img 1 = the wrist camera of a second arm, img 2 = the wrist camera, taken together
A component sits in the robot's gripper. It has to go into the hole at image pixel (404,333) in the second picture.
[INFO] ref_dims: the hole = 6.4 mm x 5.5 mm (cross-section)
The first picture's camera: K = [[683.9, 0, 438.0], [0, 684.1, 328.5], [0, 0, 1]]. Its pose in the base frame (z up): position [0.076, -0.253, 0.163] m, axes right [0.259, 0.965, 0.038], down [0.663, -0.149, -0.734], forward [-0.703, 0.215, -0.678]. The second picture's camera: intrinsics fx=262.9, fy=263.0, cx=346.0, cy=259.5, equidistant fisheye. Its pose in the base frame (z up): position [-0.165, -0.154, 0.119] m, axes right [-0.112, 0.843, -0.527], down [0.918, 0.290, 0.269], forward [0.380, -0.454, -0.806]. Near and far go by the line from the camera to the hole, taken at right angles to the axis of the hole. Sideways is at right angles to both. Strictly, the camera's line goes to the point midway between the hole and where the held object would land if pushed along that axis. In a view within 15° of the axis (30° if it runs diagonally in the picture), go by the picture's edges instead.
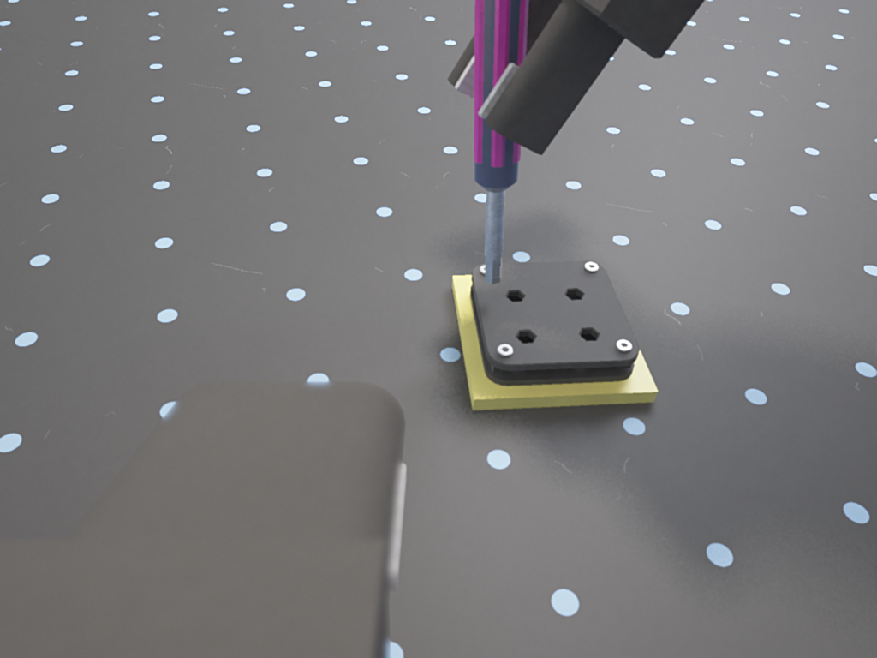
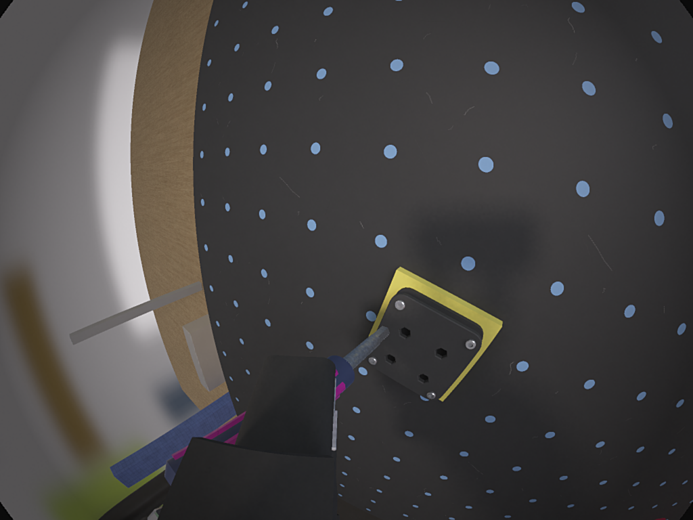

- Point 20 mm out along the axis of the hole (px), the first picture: (522, 247)
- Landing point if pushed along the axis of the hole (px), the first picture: (491, 295)
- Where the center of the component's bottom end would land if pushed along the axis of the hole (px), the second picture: (390, 324)
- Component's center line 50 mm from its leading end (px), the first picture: (497, 137)
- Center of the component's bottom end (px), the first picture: (492, 280)
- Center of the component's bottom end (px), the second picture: (384, 331)
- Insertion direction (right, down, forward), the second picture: [0.53, -0.27, 0.81]
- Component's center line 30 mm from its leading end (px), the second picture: (350, 361)

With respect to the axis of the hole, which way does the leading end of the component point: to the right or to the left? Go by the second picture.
Right

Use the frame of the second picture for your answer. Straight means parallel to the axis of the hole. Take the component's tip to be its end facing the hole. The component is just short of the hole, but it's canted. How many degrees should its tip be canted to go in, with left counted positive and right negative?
+4°

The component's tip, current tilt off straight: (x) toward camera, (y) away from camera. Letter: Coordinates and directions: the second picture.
y

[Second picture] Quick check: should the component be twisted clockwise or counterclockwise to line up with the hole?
clockwise

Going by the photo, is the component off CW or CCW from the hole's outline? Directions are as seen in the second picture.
It's off 16° CCW.

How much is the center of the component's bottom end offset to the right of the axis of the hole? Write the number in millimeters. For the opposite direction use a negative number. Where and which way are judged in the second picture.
-8

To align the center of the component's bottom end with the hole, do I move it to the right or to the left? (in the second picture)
Right
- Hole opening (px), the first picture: (515, 295)
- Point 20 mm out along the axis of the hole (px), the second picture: (388, 355)
